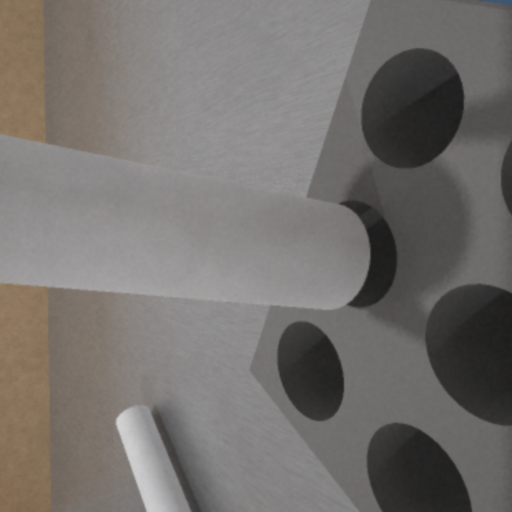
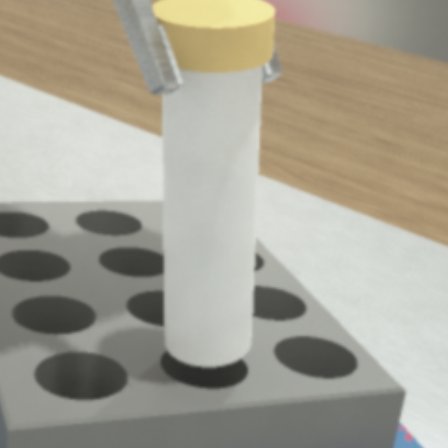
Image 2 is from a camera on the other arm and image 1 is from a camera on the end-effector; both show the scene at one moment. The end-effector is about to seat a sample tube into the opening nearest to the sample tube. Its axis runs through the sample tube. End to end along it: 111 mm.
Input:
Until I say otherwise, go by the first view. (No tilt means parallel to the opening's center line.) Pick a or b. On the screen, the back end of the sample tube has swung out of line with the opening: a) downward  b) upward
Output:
b

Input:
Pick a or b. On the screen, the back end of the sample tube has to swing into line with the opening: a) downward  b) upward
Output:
a

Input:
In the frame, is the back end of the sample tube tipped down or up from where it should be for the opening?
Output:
up
